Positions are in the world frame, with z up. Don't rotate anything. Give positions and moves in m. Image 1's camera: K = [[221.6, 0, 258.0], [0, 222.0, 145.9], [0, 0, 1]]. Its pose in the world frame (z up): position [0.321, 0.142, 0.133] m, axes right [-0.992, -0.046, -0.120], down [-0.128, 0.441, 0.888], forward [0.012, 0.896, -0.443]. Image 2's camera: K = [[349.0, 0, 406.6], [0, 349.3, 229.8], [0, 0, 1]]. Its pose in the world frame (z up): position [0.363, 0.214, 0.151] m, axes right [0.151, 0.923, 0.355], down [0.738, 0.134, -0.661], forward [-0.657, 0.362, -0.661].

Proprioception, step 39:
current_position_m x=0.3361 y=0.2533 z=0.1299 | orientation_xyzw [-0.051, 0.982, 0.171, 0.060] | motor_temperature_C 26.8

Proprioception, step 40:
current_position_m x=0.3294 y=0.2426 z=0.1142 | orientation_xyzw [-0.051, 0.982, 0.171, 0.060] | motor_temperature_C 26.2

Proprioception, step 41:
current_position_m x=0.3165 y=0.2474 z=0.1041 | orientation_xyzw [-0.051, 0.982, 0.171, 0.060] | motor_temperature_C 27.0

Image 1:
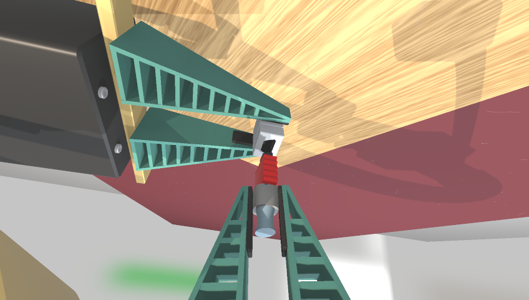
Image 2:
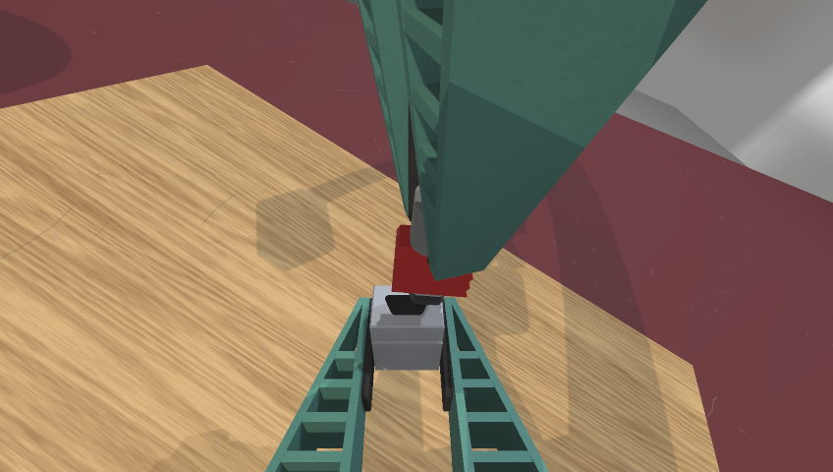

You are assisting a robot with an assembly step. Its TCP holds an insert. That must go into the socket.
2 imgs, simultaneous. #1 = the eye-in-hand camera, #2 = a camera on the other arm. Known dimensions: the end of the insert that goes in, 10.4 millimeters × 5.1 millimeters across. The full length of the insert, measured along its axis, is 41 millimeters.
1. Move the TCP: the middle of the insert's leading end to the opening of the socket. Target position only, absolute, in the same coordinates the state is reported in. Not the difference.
x=0.3161 y=0.2441 z=0.0992

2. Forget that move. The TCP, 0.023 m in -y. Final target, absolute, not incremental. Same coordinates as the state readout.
x=0.3165 y=0.2244 z=0.1041

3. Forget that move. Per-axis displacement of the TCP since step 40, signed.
x=-0.0129 y=0.0048 z=-0.0101

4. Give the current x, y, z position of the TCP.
x=0.3165 y=0.2474 z=0.1041
